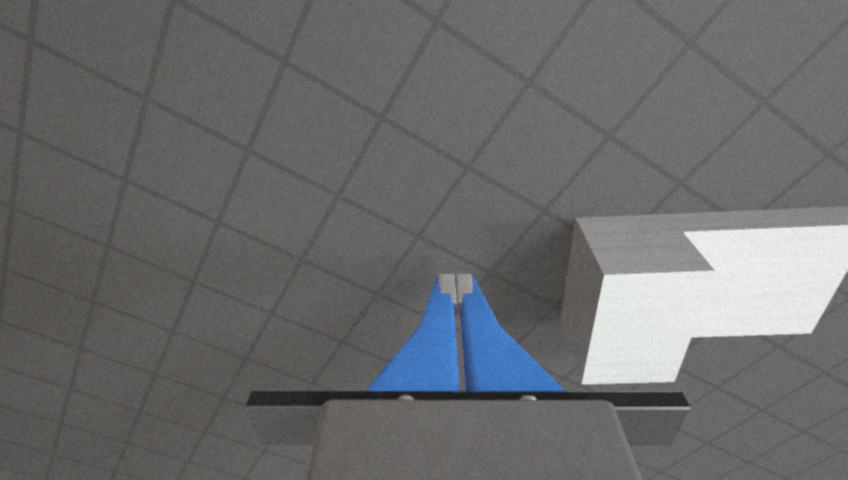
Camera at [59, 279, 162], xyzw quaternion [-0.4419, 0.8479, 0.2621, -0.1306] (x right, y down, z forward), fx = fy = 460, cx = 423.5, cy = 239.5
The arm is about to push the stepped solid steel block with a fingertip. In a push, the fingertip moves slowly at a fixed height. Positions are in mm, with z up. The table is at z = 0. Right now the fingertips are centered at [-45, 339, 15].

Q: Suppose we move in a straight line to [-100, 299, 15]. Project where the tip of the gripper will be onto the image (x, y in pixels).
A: [599, 320]

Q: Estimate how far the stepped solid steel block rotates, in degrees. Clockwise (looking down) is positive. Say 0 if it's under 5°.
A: -14
